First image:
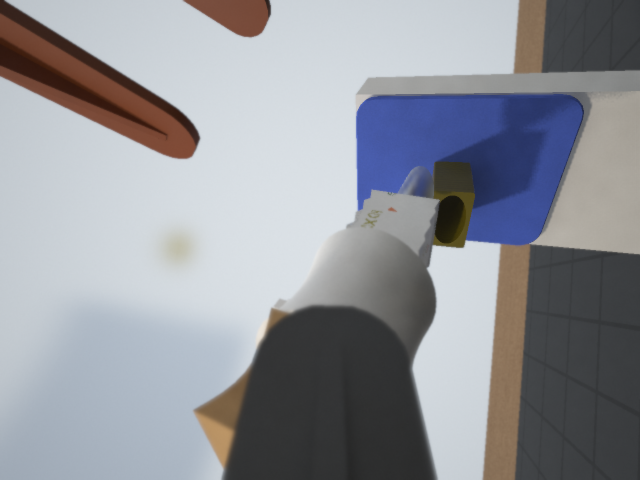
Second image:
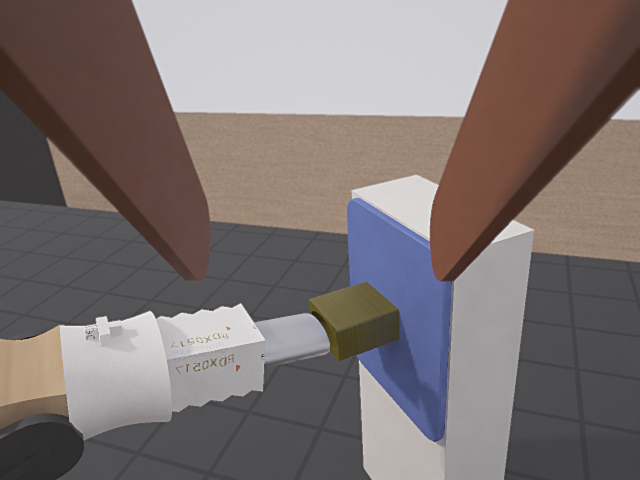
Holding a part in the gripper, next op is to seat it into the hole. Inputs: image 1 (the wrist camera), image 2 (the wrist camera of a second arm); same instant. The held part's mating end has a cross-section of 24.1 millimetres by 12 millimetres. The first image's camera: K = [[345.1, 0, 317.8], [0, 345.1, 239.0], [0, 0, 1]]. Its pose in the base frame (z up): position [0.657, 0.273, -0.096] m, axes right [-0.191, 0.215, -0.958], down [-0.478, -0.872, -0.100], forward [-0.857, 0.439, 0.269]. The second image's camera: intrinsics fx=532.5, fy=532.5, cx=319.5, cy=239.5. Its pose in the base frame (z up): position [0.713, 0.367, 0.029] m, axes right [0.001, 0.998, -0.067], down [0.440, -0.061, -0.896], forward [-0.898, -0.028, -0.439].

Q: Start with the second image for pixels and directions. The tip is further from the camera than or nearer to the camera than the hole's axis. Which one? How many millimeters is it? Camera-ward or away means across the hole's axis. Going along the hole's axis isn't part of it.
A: nearer, 23.3 mm

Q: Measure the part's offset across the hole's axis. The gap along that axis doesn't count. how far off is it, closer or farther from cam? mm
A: closer, 23.3 mm

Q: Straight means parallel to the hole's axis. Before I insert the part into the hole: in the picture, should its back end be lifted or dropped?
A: Dropped

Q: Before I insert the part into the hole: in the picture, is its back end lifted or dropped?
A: Lifted

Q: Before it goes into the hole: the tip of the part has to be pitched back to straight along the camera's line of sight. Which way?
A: Toward the lens

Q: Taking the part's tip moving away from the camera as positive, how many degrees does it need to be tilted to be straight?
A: -6°

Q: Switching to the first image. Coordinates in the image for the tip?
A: (418, 193)

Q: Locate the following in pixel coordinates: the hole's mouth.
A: (449, 220)

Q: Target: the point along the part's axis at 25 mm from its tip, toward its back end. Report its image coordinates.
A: (402, 225)

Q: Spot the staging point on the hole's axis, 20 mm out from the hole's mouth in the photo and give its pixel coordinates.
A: (449, 247)

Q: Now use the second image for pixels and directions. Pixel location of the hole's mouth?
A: (323, 329)

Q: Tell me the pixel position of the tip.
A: (316, 332)

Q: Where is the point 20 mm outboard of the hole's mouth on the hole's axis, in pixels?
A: (281, 343)

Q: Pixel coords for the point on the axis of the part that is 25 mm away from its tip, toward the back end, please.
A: (256, 344)

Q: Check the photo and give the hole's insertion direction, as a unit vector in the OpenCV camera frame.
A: [0.90, -0.24, 0.36]

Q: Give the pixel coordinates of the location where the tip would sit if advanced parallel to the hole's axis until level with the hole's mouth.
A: (341, 324)

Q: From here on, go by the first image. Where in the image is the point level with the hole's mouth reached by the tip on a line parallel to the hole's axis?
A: (420, 180)

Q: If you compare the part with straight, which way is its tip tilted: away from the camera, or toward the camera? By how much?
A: Away from the camera, 2 degrees

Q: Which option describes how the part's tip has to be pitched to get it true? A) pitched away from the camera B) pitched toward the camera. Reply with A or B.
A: B
